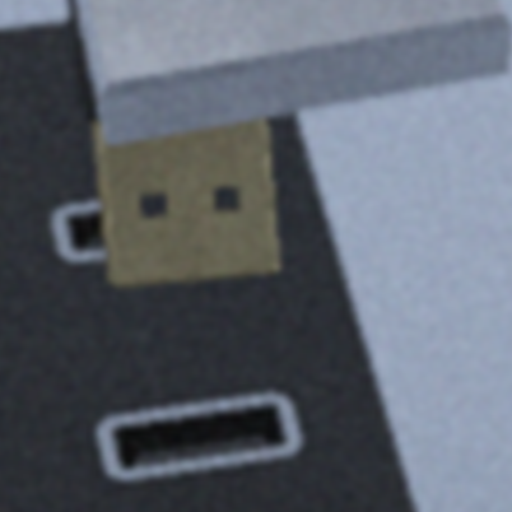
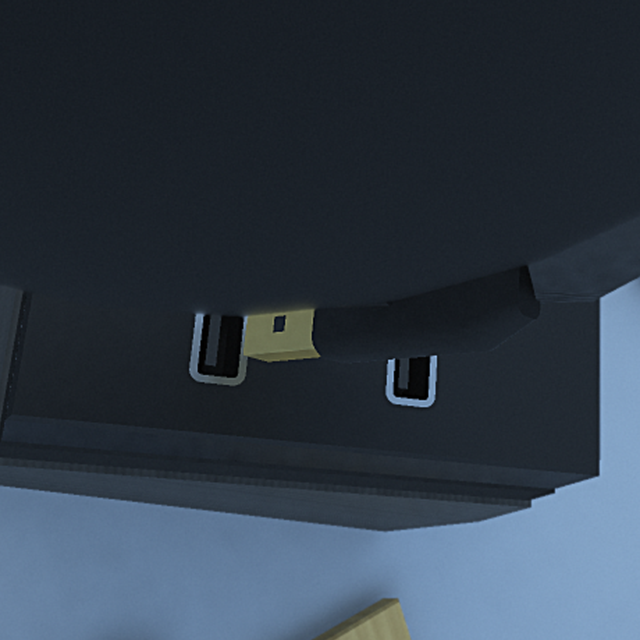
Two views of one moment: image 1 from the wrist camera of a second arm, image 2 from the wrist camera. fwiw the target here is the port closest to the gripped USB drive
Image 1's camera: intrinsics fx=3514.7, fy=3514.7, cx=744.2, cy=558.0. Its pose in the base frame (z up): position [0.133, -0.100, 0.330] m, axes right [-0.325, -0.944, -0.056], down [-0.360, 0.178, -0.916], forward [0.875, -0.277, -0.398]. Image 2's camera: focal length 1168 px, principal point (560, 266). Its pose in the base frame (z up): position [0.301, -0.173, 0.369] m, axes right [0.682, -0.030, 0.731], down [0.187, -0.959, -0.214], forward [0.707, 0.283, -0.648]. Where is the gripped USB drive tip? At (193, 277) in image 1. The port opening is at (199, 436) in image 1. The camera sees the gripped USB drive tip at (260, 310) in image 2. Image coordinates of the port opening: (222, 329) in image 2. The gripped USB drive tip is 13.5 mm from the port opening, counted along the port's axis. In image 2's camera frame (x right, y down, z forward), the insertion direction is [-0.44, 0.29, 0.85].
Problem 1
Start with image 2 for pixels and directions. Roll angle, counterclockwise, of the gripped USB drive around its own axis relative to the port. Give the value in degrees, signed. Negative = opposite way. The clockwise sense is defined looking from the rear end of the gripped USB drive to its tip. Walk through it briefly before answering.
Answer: Across its tip, its midline runs from (255, 358) to (266, 263)
Matched to the port, that would run from (254, 358) to (266, 263)
So it's rolled about 1° counterclockwise
Final answer: 1

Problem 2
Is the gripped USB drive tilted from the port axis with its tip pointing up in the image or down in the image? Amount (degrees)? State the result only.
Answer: 4 deg up

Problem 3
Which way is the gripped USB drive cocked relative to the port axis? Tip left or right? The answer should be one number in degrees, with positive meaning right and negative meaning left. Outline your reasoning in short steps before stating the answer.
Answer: Tip at (260, 310)
30 mm back along its center line: (459, 286)
If it were straight, that would be at (326, 233)
The difference has a component of 150.4 px right
At about 9.26 px/mm, that's 150.4 / 9.26 = 16.2 mm
Its rear end leans asin(16.2 / 30) = 33° that way, so its tip points left
Final answer: -33

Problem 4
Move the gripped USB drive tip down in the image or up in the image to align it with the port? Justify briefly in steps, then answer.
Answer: Tip at (260, 310), port at (222, 329)
Gap along the axis ≈ 13.5 mm
Pushed straight in, it lands at (238, 336)
Its miss has a component of 5.9 px down in the image
Scale that way ≈ 7.38 px/mm
Offset = 5.9 / 7.38 = 0.8 mm
Final answer: Up

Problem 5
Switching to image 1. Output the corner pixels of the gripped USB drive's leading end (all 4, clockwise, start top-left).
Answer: (107, 282), (270, 267), (279, 273), (114, 288)

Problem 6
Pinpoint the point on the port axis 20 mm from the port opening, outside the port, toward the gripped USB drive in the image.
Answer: (181, 227)

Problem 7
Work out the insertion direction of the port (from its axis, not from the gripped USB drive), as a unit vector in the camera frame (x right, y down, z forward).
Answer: [-0.04, 0.72, 0.69]

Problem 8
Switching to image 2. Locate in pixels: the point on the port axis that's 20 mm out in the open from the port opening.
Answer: (255, 287)

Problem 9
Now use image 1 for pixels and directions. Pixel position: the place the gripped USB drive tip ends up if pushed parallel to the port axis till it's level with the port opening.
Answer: (205, 416)
